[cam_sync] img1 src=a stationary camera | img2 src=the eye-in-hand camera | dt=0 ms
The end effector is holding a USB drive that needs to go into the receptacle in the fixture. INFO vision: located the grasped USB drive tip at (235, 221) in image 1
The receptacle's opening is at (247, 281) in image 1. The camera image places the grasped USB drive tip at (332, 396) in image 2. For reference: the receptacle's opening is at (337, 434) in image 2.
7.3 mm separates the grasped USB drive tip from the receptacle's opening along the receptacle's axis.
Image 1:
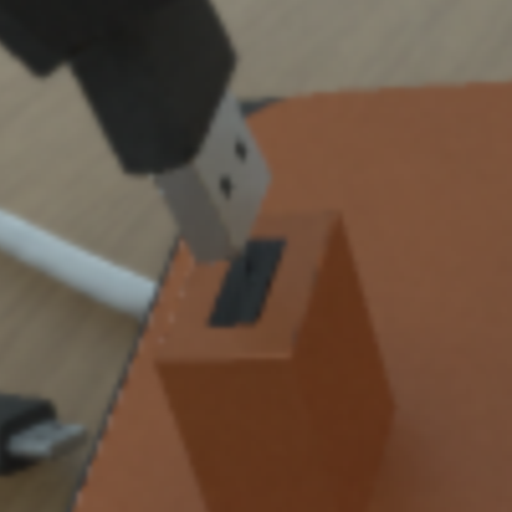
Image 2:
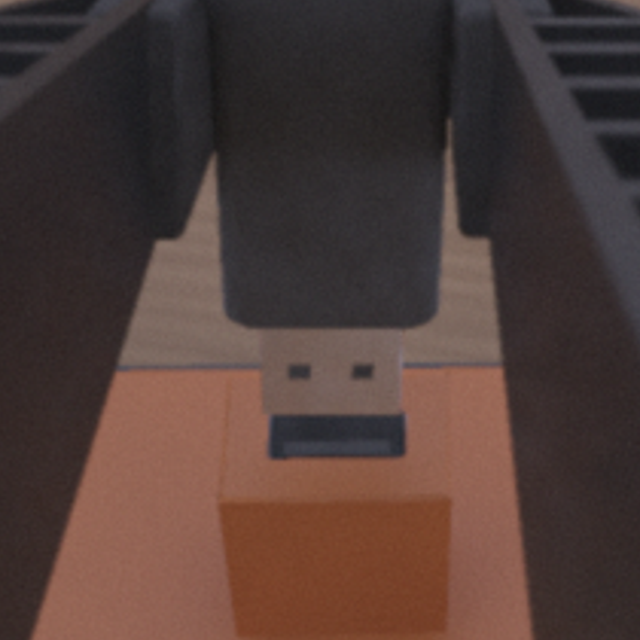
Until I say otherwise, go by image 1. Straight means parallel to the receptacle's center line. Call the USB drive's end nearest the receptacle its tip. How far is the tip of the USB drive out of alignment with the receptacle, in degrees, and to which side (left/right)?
7.4 degrees, right
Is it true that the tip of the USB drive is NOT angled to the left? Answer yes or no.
yes
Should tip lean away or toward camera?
away
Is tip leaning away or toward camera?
toward
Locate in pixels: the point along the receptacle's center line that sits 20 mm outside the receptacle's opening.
(192, 108)
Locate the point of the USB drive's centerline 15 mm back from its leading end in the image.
(169, 89)
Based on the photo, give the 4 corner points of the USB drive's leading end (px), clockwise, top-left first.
(229, 184), (273, 176), (241, 259), (196, 267)
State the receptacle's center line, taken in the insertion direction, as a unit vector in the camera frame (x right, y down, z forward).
[0.25, 0.76, 0.59]
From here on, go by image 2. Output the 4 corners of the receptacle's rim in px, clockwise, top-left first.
(269, 411), (406, 409), (406, 457), (266, 459)
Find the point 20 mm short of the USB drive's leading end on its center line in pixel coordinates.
(331, 228)
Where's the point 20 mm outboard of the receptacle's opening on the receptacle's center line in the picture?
(331, 303)
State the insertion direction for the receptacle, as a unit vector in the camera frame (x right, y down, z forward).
[-0.04, 0.72, 0.70]
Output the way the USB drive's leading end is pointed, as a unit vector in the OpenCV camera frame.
[-0.05, 0.81, 0.58]
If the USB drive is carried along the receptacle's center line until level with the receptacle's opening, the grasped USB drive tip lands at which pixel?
(334, 441)
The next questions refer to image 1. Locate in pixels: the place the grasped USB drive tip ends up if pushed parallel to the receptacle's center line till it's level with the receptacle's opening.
(254, 282)
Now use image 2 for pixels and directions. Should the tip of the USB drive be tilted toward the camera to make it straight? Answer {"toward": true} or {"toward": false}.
{"toward": false}
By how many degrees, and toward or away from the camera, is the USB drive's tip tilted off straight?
8.7 degrees, toward the camera.
